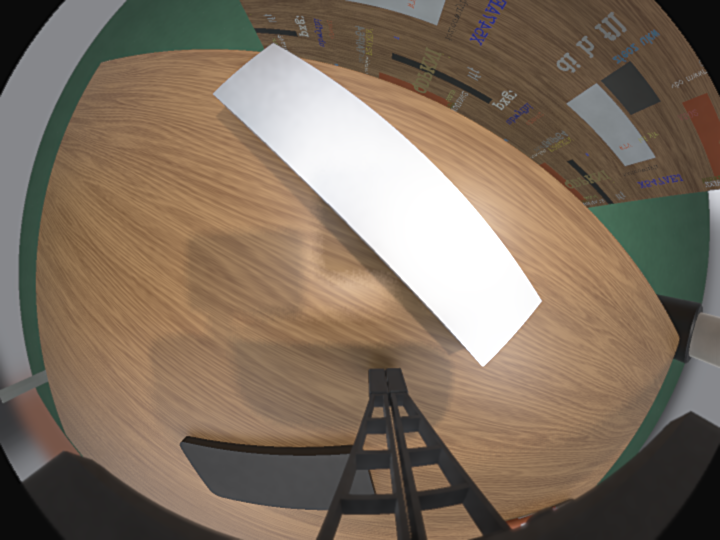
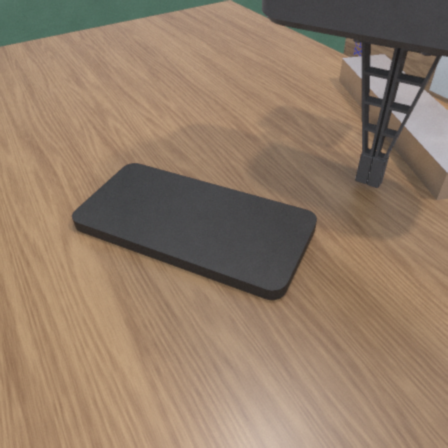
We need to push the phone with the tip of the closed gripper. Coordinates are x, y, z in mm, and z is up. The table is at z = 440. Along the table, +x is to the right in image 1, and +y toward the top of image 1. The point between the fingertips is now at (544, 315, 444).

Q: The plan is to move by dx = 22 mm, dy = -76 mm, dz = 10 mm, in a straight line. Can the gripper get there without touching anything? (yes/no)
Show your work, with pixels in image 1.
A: Path of the gripper's tip: (384, 375) to (415, 481)
Height above the table: 4 mm to 14 mm
Nothing is in the way.
Answer: yes

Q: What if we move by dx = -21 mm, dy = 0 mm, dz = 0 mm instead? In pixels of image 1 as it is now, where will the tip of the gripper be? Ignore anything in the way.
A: (342, 375)

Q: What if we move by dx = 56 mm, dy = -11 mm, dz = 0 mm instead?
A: (484, 384)
